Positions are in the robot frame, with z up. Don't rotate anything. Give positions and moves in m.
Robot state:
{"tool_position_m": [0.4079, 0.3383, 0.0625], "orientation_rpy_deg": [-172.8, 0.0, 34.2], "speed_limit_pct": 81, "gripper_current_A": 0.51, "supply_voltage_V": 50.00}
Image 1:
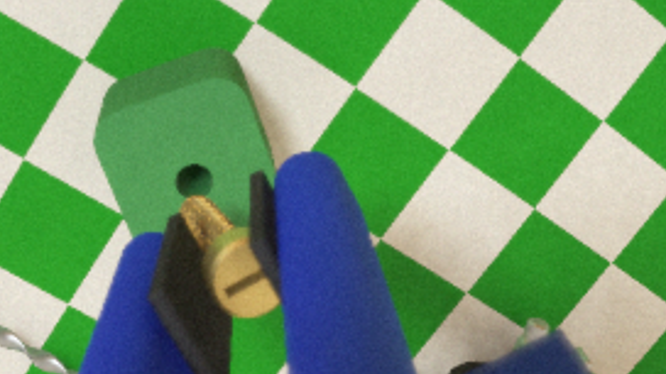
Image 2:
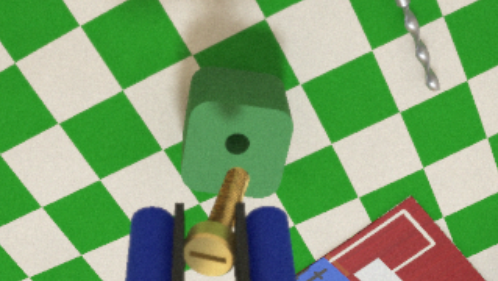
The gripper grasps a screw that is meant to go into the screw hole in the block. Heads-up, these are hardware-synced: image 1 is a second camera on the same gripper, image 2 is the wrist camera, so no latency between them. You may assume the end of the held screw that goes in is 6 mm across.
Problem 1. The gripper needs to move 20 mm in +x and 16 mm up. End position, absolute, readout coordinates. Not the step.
[0.4279, 0.3383, 0.0785]
